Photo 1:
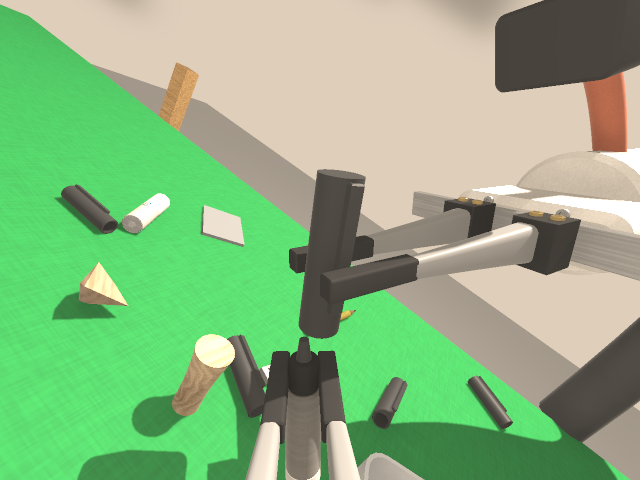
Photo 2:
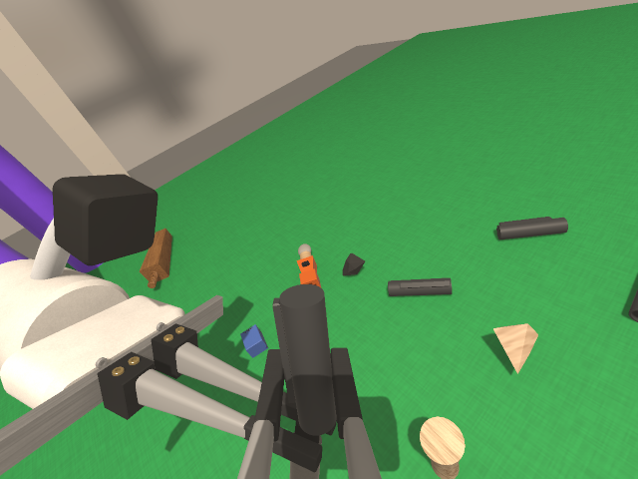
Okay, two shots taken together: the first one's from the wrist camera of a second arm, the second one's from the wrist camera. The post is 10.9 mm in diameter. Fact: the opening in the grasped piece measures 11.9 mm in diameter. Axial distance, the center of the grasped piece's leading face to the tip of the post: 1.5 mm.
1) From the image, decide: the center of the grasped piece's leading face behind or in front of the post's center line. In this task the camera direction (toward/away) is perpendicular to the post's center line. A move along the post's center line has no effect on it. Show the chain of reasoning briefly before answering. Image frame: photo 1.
Photo 1: leading end at [318, 325], post at [304, 339]
Photo 2: leading end at [317, 418], post at [308, 405]
Let g be the gap along the axis, d the offset away from photo 1's camera, and s the offset to the right in photo 1
s ≈ 5.0 mm
In photo 1 it looks 4.5 mm out along the axis: 0.85 g + 0.53 d - 0.01 s = 4.5
In photo 2 it looks 3.7 mm across the axis (right is positive): 0.92 d - 0.4 s = 3.7
Solving: g = 1.5 mm, d = 6.2 mm
Final answer: behind
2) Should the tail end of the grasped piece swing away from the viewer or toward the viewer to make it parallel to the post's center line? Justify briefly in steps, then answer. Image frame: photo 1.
If it were straight, the grasped piece would be seen about 60° from end-on
It's seen about 54° from end-on
Its tail end leans 60 - 54 = 6° toward the viewer, so its leading end points away from the viewer
Final answer: away
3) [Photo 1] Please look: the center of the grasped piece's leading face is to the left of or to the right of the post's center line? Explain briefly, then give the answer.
Leading end at [318, 325], post at [304, 339]
Gap along the axis ≈ 1.5 mm
Pushed straight on, it lands at [318, 329]
Its miss has a component of 14.3 px to the right
Scale that way ≈ 2.84 px/mm
Offset = 14.3 / 2.84 = 5.0 mm
Final answer: right
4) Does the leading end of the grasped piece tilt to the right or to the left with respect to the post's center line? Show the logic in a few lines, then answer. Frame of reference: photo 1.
Leading end at [318, 325]
50 mm back along its center line: [339, 189]
If it were straight, that would be at [321, 185]
The difference has a component of 16.8 px to the right
At about 3.2 px/mm, that's 16.8 / 3.2 = 5.2 mm
Its tail end leans asin(5.2 / 50) = 6° that way, so its leading end points to the left
Final answer: left
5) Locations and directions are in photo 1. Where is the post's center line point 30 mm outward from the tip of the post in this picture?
[304, 255]
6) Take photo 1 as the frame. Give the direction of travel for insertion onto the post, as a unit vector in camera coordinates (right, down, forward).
[-0.02, 0.97, 0.25]
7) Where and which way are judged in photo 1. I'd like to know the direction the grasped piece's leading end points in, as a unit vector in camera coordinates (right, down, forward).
[-0.13, 0.93, 0.35]
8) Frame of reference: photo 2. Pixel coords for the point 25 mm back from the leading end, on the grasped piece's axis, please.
[311, 367]
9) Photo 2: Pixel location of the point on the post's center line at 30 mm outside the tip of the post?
[312, 343]
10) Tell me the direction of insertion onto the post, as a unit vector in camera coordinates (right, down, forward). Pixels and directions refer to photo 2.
[-0.06, 0.95, 0.31]
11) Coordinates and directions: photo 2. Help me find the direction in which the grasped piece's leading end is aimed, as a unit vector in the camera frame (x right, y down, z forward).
[0.09, 0.93, 0.36]
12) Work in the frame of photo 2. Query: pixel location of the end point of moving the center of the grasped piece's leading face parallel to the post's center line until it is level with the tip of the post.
[317, 421]
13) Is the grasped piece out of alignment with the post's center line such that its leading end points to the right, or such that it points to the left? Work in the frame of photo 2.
right
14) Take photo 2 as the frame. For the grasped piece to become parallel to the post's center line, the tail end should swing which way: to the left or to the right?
right
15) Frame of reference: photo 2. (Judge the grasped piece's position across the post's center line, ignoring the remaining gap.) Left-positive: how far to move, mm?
3.9 mm
